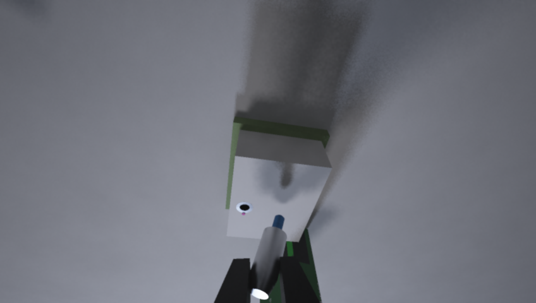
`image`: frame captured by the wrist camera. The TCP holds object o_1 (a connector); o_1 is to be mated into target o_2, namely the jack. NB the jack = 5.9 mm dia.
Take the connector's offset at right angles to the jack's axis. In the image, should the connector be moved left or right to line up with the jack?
Left

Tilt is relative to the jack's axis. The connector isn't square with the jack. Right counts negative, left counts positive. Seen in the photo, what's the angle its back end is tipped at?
17°

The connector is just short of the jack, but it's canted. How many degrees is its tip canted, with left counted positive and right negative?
-17°

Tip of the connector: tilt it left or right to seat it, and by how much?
Left by 17°

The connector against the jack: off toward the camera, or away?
toward the camera
